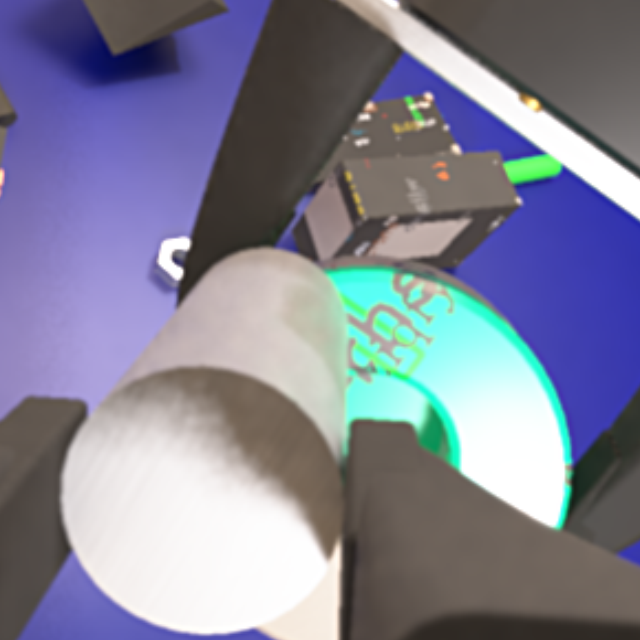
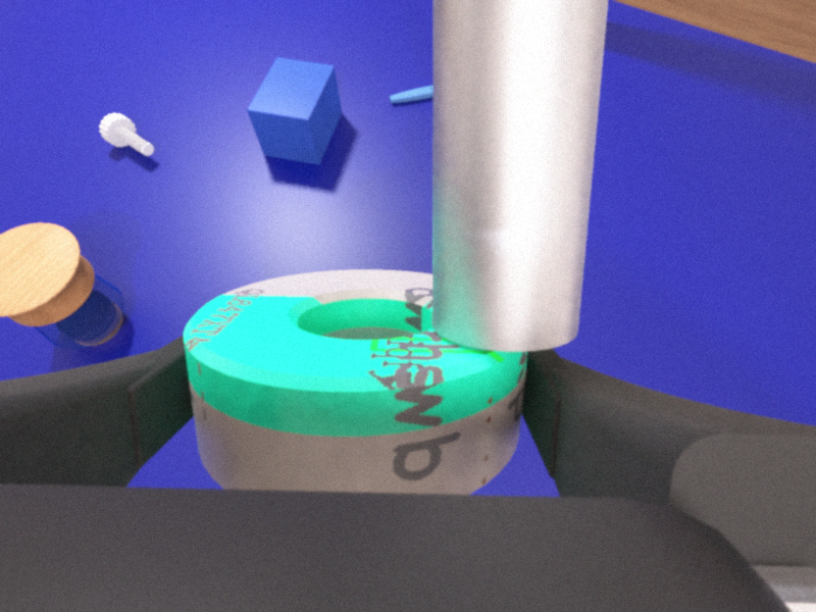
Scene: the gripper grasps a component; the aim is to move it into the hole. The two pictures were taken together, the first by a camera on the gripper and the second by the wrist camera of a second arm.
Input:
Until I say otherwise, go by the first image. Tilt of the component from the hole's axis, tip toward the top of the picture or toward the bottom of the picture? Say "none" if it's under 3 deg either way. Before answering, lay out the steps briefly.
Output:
Tip at (266, 329)
50 mm back along its center line: (238, 404)
If it were straight, that would be at (235, 393)
The difference has a component of 10.6 px toward the bottom of the picture
At about 6.72 px/mm, that's 10.6 / 6.72 = 1.6 mm
Its tail end leans asin(1.6 / 50) = 2° that way, so its tip points toward the top of the picture
So: none

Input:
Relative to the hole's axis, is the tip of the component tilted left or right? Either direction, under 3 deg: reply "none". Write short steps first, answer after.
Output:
Tip at (266, 329)
50 mm back along its center line: (238, 404)
If it were straight, that would be at (235, 393)
The difference has a component of 3.2 px right
At about 6.89 px/mm, that's 3.2 / 6.89 = 0.5 mm
Its tail end leans asin(0.5 / 50) = 1° that way, so its tip points left
So: none

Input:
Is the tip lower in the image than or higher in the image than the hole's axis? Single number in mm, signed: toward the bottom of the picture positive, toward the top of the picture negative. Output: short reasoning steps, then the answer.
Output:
Tip at (266, 329), hole at (366, 460)
Gap along the axis ≈ 1.0 mm
Pushed straight in, it lands at (267, 328)
Its miss has a component of 130.6 px toward the top of the picture
Scale that way ≈ 5.02 px/mm
Offset = 130.6 / 5.02 = 26.0 mm
So: -26.0

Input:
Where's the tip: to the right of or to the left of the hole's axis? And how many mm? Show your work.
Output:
Tip at (266, 329), hole at (366, 460)
Gap along the axis ≈ 1.0 mm
Pushed straight in, it lands at (267, 328)
Its miss has a component of 98.9 px left
Scale that way ≈ 5.16 px/mm
Offset = 98.9 / 5.16 = 19.2 mm
So: Left, 19.2 mm
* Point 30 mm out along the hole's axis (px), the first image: (366, 515)
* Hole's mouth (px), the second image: (368, 310)
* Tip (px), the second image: (503, 324)
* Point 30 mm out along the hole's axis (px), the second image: (367, 182)
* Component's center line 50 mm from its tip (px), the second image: (514, 75)
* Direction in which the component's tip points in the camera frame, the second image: [0.01, 0.96, 0.28]
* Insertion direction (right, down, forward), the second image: [-0.02, 0.95, 0.30]
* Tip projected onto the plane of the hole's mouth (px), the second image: (502, 328)

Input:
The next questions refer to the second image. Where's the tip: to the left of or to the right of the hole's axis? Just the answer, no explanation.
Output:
Right
